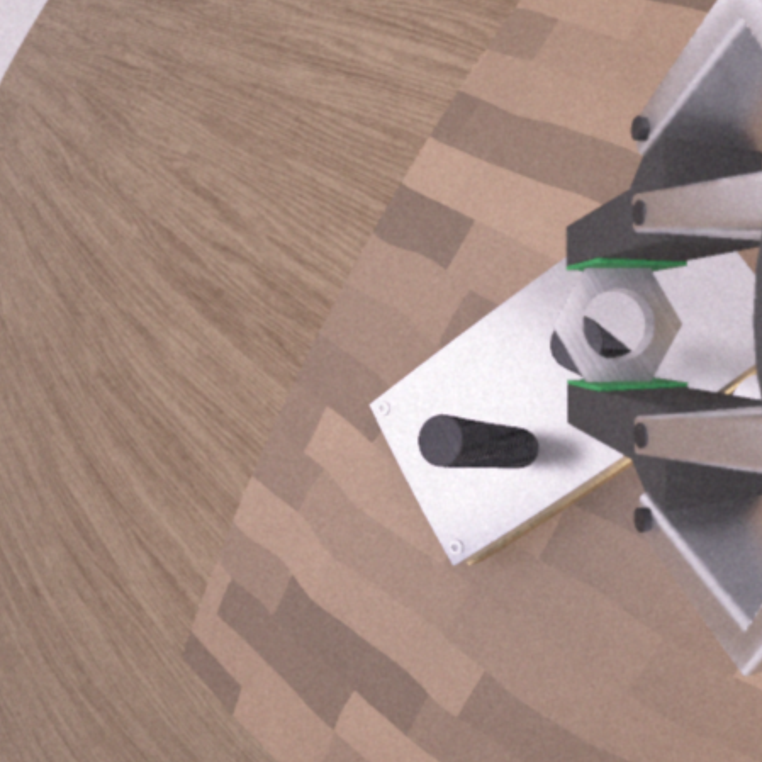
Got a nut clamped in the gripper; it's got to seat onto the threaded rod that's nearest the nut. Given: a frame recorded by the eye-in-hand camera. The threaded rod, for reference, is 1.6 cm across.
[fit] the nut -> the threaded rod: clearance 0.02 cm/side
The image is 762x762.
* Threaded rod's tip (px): (576, 342)
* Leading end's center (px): (612, 324)
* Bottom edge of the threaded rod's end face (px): (576, 368)
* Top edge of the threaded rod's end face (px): (576, 316)
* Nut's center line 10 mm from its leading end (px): (616, 324)
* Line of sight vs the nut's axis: 6°
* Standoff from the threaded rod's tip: 12.5 mm
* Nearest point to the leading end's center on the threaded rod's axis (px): (561, 333)
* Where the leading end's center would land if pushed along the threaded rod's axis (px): (623, 334)

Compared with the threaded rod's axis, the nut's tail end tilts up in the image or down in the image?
Down

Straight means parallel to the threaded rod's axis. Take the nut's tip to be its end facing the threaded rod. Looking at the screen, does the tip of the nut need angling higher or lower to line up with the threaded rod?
Lower
